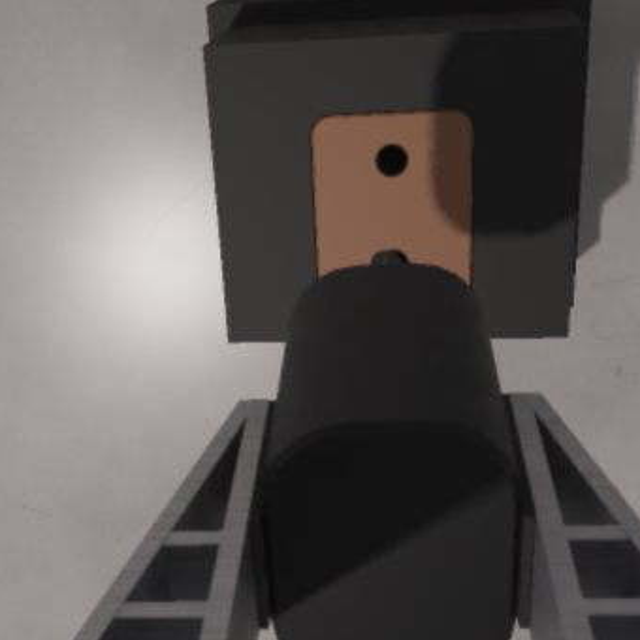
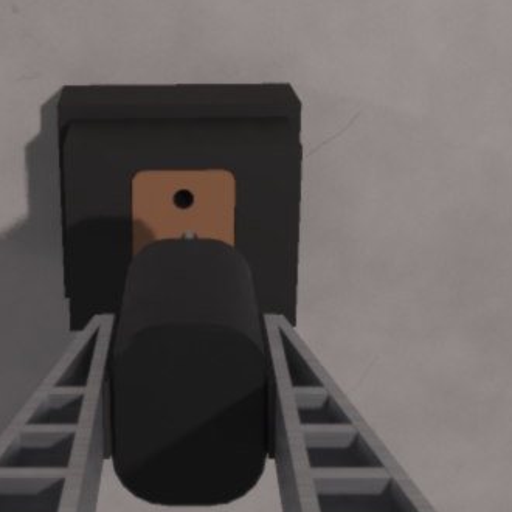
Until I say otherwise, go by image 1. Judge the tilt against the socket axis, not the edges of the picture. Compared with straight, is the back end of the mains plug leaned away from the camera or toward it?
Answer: Away from the camera
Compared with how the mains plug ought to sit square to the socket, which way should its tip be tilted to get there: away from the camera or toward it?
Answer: Away from the camera
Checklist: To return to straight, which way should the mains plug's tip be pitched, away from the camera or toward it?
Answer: The tip should be pitched 4° away from the camera.
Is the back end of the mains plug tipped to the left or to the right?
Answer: right
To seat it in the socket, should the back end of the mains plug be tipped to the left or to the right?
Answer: left
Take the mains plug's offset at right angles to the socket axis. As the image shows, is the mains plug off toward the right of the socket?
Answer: Yes
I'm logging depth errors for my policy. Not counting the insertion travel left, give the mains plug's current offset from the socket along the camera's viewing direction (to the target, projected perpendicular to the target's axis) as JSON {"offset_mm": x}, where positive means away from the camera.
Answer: {"offset_mm": 5.8}
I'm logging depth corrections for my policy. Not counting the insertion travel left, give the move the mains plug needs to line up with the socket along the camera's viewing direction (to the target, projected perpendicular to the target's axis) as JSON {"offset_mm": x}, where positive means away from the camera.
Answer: {"offset_mm": -5.8}
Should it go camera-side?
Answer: Yes.
